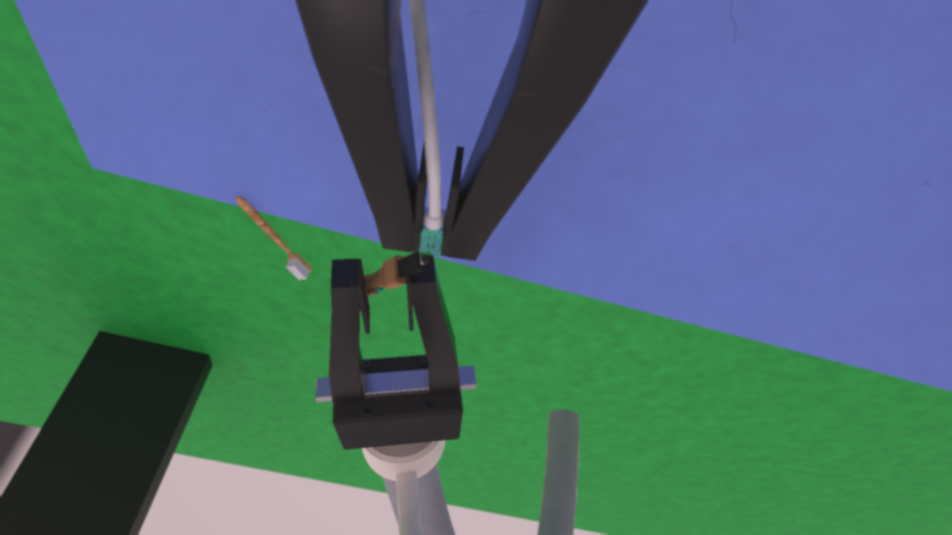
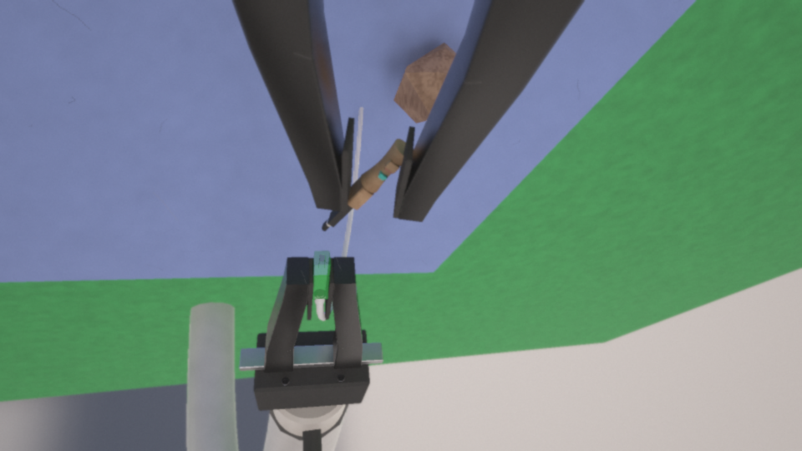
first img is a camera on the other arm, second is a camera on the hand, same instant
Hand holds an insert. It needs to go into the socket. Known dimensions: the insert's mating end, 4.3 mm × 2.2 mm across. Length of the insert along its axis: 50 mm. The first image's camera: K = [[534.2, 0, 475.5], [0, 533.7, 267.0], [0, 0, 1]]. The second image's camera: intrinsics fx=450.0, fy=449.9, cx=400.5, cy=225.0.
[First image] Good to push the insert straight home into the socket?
No. Tilt the insert's back end 31° right and 8° away from the camera, pivoting on its leading end. Turn it 11° counterclockwise, as seen from its back end. Then slide it straight in.
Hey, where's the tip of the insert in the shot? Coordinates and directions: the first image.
[429, 256]
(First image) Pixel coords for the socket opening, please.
[431, 242]
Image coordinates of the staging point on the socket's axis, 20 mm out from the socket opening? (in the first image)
[429, 257]
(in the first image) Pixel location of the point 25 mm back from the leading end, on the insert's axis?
[395, 272]
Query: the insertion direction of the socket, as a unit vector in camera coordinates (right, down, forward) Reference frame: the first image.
[0.12, -0.23, -0.97]
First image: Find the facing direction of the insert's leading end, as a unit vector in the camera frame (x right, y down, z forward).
[0.62, -0.24, -0.75]
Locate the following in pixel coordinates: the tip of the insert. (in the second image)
[324, 227]
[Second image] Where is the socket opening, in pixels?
[322, 257]
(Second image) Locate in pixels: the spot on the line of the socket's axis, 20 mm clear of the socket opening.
[324, 223]
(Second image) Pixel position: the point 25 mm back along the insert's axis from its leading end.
[360, 191]
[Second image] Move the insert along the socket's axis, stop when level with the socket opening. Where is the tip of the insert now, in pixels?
[322, 257]
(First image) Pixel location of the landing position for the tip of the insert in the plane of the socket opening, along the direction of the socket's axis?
[431, 243]
